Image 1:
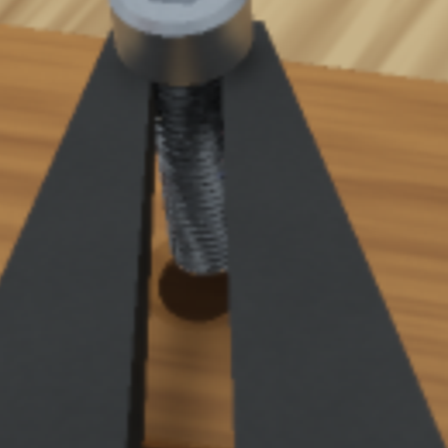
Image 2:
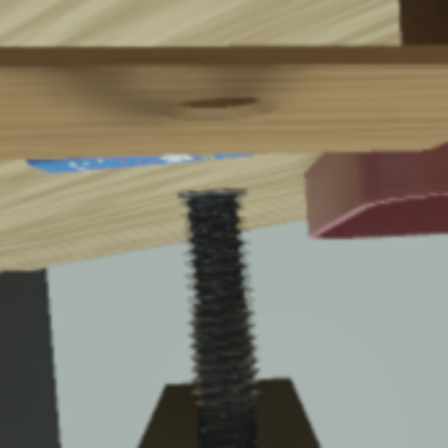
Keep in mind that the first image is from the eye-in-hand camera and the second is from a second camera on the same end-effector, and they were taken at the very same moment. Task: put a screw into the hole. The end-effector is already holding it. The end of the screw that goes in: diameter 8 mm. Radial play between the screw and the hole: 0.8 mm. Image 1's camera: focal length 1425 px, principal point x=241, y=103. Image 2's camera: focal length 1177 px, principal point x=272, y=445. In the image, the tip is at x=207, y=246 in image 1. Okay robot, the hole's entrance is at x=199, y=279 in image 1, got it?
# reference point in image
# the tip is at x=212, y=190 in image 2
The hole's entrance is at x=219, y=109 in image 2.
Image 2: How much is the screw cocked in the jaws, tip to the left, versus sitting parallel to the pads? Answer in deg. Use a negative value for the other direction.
0
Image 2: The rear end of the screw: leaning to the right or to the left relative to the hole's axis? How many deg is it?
0°
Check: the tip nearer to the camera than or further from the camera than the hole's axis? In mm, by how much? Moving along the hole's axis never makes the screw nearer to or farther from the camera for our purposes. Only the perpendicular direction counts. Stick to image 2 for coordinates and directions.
Nearer, 1.2 mm
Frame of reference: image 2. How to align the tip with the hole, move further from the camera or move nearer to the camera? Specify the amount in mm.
Further, 1.2 mm
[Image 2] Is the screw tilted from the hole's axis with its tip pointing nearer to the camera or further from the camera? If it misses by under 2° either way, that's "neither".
Nearer
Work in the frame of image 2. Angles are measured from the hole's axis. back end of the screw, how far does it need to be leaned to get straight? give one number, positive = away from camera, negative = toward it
-4°
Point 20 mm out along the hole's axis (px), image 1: x=187, y=177
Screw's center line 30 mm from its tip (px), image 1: x=185, y=49
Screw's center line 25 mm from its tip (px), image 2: x=228, y=418
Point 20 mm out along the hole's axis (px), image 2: x=231, y=295
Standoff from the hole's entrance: 8.7 mm
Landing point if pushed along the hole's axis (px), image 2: x=206, y=108
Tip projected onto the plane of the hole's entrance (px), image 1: x=211, y=288
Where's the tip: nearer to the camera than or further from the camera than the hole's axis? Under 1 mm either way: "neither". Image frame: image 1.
Nearer
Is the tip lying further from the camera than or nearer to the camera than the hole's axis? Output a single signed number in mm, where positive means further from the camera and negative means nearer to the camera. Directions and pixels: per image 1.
-1.3
